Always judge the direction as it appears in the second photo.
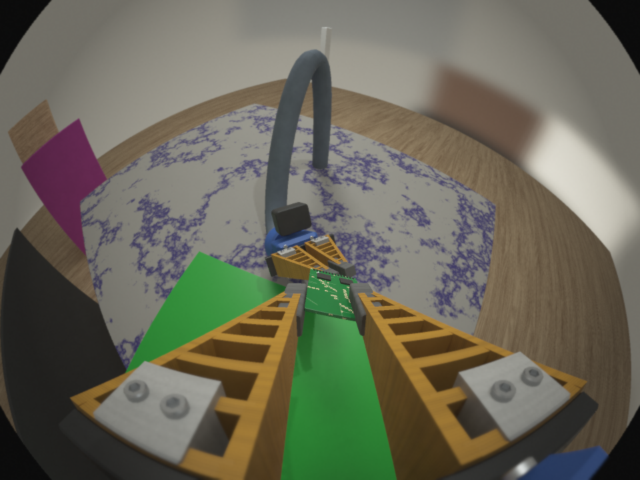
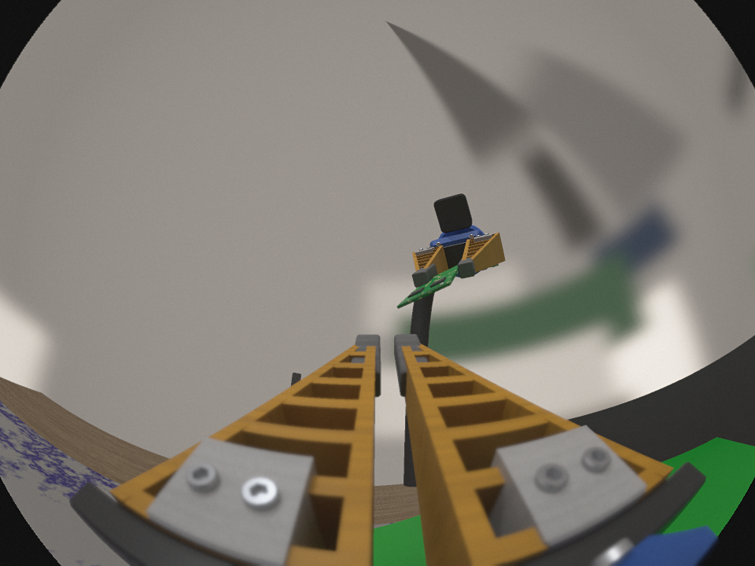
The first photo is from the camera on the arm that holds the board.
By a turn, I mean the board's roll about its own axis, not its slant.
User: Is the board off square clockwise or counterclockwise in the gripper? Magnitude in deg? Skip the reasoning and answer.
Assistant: counterclockwise, 14°
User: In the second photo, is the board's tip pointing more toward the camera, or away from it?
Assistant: toward
